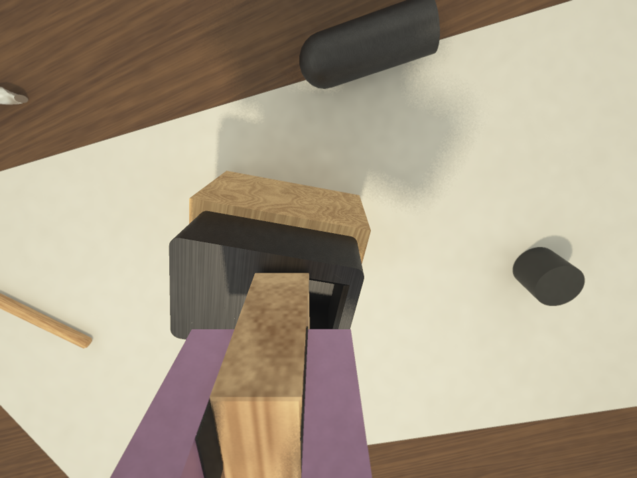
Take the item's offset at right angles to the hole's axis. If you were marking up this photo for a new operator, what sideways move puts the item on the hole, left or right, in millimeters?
Right, 11.5 mm
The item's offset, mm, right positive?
-11.5 mm
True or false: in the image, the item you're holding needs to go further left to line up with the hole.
False
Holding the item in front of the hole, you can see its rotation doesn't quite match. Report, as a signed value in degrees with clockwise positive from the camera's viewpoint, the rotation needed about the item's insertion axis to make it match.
+10 degrees
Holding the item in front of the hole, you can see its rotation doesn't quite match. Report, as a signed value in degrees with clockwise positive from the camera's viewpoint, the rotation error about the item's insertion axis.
-10 degrees
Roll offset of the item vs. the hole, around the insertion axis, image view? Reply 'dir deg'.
ccw 10
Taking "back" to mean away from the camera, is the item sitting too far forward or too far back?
too far forward
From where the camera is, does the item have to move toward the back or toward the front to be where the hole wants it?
back
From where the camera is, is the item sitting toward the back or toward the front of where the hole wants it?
front
